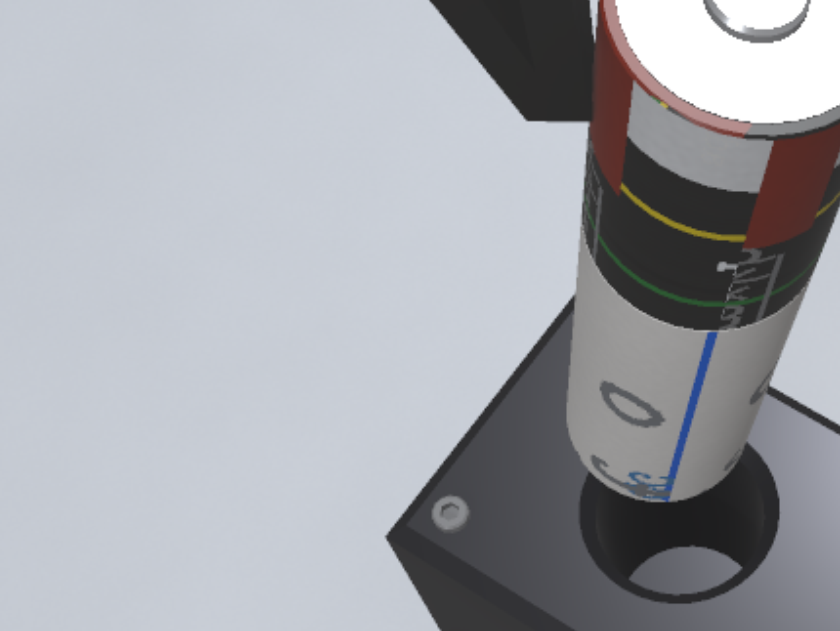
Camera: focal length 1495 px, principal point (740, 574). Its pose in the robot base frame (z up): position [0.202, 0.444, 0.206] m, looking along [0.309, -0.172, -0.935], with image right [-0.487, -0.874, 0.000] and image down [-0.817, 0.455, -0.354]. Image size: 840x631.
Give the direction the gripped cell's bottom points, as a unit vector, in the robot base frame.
[0.13, 0.09, -0.99]
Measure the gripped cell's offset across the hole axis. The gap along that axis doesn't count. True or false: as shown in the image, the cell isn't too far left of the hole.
False
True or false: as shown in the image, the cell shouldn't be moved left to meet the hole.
True
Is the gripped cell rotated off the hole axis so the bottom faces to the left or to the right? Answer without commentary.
left
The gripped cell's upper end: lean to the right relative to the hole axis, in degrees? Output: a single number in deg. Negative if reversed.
+7.5
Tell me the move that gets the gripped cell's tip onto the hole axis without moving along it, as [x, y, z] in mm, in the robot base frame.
[-3.5, 0.2, 0.0]
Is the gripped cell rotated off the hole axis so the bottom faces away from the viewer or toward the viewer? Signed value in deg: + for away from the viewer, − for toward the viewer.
+5.3
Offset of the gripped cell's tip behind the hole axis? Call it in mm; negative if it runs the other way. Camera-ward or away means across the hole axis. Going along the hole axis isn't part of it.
+3.3
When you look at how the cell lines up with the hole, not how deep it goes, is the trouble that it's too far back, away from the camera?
Yes
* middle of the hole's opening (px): (679, 509)
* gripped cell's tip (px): (658, 417)
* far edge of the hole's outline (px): (671, 432)
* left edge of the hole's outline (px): (594, 517)
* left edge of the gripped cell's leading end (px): (566, 421)
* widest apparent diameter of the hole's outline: 170 px
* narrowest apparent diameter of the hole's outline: 156 px
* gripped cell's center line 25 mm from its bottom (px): (684, 305)
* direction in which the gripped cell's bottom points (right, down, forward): [-0.14, 0.28, 0.95]
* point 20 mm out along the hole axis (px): (671, 427)
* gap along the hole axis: 16.0 mm
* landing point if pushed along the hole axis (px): (665, 482)
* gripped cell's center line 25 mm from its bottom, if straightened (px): (642, 283)
